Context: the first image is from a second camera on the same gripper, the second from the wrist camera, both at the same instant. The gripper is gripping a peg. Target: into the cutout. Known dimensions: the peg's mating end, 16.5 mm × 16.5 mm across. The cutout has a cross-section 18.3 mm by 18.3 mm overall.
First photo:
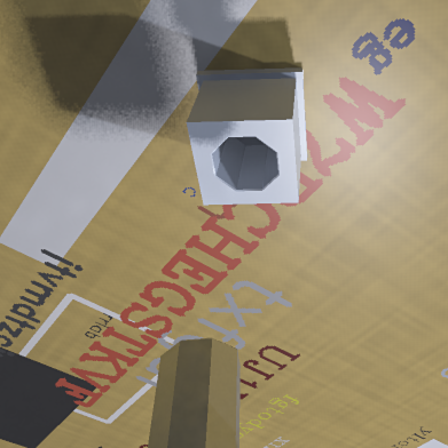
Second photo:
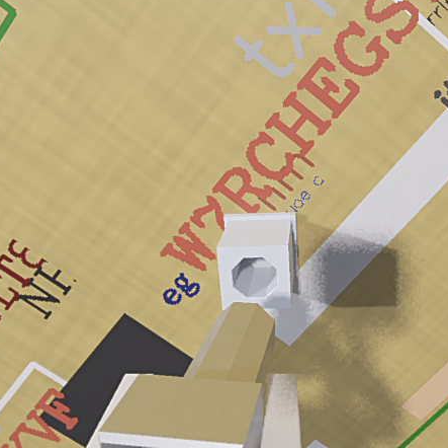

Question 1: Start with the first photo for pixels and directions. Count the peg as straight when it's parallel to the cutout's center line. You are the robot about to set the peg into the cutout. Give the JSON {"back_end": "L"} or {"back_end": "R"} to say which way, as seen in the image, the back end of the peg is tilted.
{"back_end": "R"}
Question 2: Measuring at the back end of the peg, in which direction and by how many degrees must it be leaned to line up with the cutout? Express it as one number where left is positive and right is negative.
+7°
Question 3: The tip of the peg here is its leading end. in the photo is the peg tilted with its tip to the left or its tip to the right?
left
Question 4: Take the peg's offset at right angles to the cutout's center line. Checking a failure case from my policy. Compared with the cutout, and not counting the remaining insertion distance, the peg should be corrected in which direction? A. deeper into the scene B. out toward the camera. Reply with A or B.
B
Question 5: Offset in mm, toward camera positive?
-17 mm
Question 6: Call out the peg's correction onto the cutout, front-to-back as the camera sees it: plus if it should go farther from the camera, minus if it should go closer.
-17 mm
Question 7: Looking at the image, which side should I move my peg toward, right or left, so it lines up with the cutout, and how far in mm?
Right, 1 mm
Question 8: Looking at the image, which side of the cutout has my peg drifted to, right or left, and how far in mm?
Left, 1 mm
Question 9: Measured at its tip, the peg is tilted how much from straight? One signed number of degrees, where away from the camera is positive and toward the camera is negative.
-2°
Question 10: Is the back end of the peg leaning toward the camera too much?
No
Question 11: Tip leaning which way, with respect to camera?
Toward the camera.
